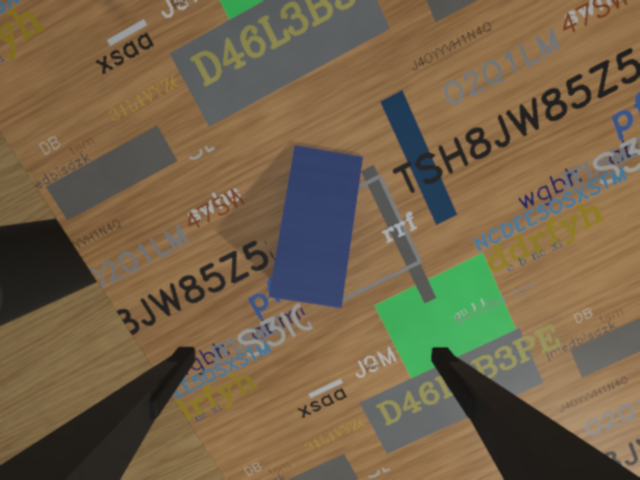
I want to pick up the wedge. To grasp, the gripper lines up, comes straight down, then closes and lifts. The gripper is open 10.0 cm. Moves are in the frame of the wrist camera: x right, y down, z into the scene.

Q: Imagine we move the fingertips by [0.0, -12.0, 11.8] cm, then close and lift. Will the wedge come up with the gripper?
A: No

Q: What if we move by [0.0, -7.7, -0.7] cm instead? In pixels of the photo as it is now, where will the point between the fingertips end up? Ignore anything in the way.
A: [313, 170]

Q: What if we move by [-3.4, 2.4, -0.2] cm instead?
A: [233, 413]

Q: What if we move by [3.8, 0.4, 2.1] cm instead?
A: [393, 347]

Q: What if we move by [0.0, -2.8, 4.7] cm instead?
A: [315, 275]

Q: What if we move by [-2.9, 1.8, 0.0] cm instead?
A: [245, 395]

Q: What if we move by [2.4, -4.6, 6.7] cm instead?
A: [354, 244]

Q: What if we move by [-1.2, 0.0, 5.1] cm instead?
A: [295, 324]

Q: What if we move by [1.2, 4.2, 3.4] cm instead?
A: [337, 412]
